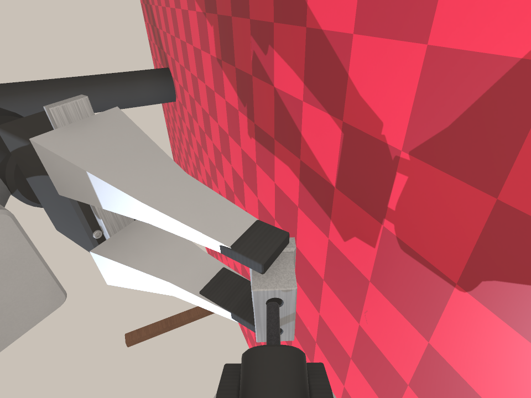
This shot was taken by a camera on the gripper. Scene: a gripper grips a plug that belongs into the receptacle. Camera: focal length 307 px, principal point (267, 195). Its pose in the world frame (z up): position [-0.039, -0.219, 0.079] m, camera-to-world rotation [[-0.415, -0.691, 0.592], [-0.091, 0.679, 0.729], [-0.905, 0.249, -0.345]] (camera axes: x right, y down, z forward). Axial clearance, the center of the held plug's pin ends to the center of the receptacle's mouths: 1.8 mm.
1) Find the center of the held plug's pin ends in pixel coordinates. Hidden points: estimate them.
(272, 316)
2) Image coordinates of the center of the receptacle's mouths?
(275, 318)
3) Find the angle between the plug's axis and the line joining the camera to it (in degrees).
66.6°
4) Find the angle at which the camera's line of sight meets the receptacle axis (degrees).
58.6°
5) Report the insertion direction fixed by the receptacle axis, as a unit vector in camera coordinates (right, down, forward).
[-0.04, -0.60, 0.80]
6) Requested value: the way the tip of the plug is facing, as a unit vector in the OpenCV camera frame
[0.00, -0.71, 0.70]
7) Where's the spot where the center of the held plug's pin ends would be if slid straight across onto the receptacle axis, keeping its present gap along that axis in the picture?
(275, 322)
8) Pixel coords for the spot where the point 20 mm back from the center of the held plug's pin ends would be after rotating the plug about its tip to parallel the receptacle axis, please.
(276, 375)
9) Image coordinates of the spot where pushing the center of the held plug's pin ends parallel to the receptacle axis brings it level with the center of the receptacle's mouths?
(272, 311)
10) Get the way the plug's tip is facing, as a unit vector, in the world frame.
[0.91, 0.03, -0.42]
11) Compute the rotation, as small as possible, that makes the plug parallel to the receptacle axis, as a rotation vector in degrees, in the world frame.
[4, -1, 8]
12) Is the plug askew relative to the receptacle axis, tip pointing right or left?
Right
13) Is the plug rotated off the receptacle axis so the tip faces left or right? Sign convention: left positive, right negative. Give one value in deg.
-2.2
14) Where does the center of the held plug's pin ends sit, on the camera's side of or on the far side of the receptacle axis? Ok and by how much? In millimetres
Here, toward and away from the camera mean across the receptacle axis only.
Camera's side, 4.3 mm
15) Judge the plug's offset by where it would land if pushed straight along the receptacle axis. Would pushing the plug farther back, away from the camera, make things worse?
No
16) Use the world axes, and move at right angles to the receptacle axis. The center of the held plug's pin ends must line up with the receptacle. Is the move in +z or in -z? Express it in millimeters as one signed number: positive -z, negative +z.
0.9
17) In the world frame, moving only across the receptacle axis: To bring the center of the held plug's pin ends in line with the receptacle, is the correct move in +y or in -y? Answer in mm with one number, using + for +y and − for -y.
4.1
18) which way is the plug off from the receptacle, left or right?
left
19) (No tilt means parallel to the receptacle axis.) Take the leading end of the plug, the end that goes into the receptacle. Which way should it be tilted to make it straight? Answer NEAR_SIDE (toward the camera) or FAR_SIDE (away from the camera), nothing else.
FAR_SIDE
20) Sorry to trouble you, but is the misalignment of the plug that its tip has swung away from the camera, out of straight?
No
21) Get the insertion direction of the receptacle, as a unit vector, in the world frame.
[0.90, 0.18, -0.39]
